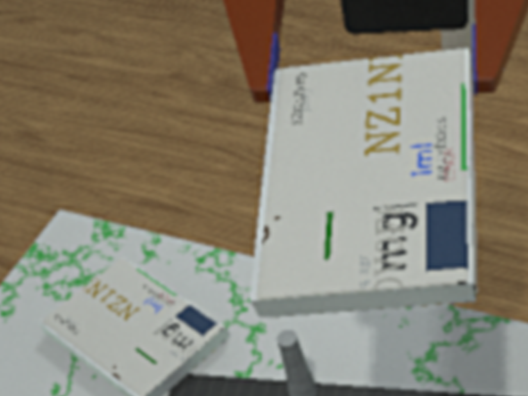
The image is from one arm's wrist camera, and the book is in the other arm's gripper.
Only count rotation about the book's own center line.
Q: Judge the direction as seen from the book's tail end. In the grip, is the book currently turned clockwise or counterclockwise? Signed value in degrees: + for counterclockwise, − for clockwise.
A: -5
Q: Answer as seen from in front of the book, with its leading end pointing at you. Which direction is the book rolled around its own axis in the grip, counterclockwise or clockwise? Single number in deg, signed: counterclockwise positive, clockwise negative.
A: 5
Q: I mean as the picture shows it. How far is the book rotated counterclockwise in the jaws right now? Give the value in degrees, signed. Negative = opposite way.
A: 5
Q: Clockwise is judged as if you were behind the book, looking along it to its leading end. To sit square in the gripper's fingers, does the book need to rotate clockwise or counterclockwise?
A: Counterclockwise
